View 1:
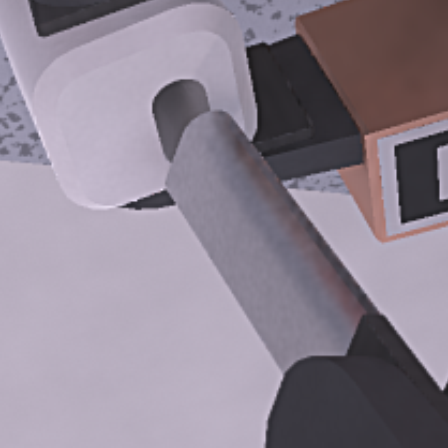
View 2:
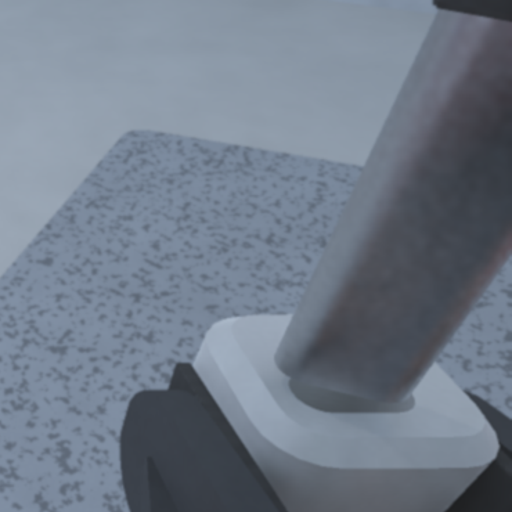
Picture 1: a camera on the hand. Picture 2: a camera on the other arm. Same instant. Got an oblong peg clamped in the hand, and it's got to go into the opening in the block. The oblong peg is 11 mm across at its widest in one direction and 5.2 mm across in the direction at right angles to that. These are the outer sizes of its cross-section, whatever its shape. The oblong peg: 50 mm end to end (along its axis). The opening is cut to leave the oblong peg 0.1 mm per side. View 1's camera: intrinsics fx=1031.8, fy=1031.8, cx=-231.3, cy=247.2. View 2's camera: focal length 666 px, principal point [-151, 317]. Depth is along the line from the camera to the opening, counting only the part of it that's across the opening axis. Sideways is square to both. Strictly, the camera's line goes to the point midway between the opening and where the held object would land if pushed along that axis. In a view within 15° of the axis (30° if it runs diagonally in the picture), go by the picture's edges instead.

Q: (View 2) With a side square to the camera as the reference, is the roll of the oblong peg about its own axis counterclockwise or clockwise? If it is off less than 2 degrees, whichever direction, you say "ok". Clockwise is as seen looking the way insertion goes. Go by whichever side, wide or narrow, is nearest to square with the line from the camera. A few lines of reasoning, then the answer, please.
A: Across its leading end, its midline runs from [274, 356] to [410, 388]
Square to the camera, that would run from [278, 346] to [408, 400]
So it's rolled about 17° counterclockwise
Answer: Counterclockwise
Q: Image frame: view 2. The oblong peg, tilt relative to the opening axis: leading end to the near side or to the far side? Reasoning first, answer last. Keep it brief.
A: Leading end at [340, 372]
20 mm back along its center line: [447, 190]
If it were straight, that would be at [460, 181]
The difference has a component of 11.6 px to the near side
At about 5.83 px/mm, that's 11.6 / 5.83 = 2.0 mm
Its tail end leans asin(2.0 / 20) = 6° that way, so its leading end points to the far side
Answer: Far side
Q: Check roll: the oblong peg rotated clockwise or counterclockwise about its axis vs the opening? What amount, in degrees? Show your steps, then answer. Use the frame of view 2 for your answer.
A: Across its leading end, its midline runs from [274, 356] to [410, 388]
Matched to the opening, that would run from [280, 376] to [401, 368]
So it's rolled about 27° clockwise
Answer: 27 degrees clockwise
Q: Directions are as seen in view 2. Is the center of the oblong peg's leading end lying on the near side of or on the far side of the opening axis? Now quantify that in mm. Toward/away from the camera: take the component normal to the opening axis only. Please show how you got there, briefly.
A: View 2: leading end at [340, 372], opening at [350, 391]
View 1: leading end at [198, 154], opening at [184, 123]
Let g be the gap along the axis, d the offset away from view 2's camera, and s the offset to the right in view 2
s ≈ -1.5 mm
In view 2 it looks 1.2 mm out along the axis: 0.8 g + 0.59 d + 0.01 s = 1.2
In view 1 it looks 3.5 mm out along the axis: 0.65 g - 0.64 d - 0.41 s = 3.5
Solving: g = 2.8 mm, d = -1.7 mm
Answer: 1.7 mm to the near side
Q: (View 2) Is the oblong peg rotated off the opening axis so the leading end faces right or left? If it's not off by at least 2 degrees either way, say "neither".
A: neither
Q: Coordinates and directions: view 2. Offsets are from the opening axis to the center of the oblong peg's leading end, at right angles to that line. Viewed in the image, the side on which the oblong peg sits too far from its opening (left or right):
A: Left
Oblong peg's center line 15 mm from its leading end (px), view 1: [267, 254]
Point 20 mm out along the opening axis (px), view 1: [261, 249]
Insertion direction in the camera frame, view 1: [-0.04, -0.65, 0.76]
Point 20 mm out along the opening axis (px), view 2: [469, 212]
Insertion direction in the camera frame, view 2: [0.02, 0.77, 0.64]
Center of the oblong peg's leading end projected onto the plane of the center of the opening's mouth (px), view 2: [327, 392]
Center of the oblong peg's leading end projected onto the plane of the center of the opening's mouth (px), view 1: [189, 138]
